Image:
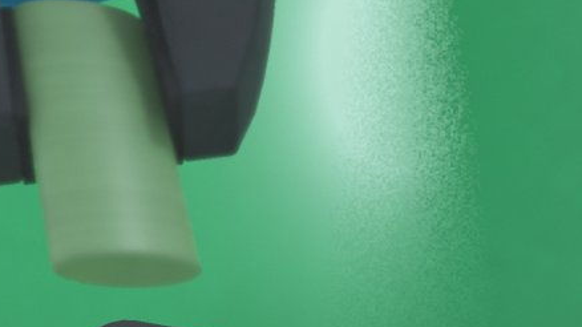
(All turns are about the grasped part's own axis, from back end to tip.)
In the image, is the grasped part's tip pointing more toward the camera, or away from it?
Toward

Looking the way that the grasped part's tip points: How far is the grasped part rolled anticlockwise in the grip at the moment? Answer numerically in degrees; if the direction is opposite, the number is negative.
17

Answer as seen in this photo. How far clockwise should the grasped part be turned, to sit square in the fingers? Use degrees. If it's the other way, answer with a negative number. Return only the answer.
-17

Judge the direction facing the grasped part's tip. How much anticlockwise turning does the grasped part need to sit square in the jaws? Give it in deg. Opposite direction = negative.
17
